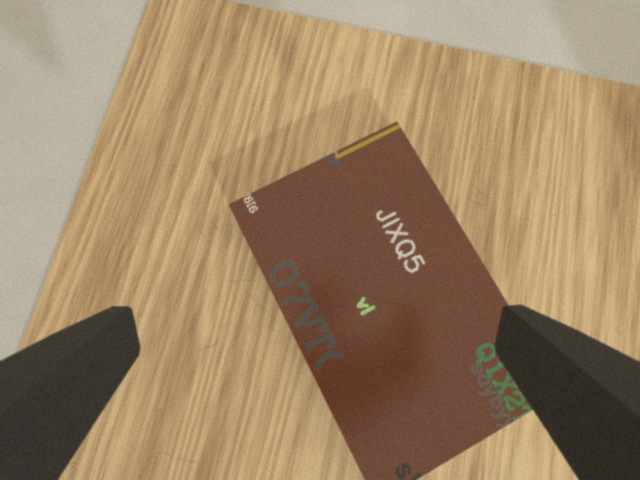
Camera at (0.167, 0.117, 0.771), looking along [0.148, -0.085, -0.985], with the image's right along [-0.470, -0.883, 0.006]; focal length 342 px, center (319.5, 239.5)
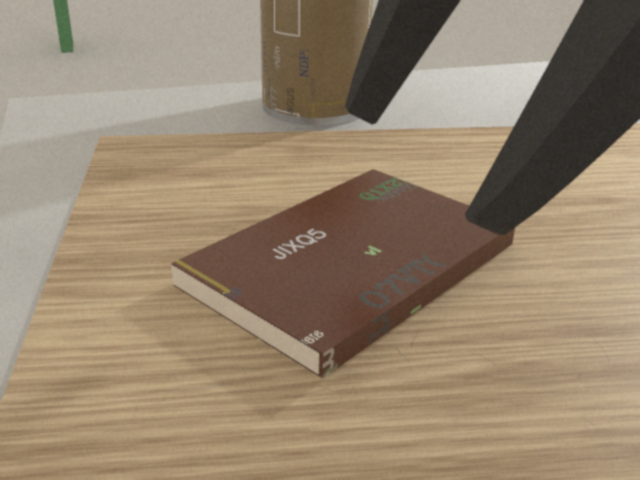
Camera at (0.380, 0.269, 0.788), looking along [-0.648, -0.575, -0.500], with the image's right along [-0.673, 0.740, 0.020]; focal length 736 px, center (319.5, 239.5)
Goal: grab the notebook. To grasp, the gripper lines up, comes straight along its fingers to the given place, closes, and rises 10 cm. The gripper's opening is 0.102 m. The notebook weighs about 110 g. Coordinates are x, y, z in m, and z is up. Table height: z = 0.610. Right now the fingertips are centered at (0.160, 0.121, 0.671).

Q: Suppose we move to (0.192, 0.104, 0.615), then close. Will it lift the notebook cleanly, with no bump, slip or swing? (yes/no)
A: no

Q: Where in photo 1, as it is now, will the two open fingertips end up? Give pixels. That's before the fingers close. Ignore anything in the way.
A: (207, 236) and (428, 235)

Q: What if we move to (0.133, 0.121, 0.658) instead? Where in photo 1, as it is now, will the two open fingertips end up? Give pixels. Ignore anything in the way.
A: (193, 402) and (521, 400)

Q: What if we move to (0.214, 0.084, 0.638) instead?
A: (211, 157) and (459, 157)

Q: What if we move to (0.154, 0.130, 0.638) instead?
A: (167, 347) and (440, 346)

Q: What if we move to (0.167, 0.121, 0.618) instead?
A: (193, 302) and (425, 301)

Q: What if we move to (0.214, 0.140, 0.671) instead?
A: (8, 194) and (347, 193)

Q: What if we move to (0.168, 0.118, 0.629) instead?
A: (190, 298) and (440, 297)

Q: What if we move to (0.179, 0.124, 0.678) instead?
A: (84, 272) and (461, 270)
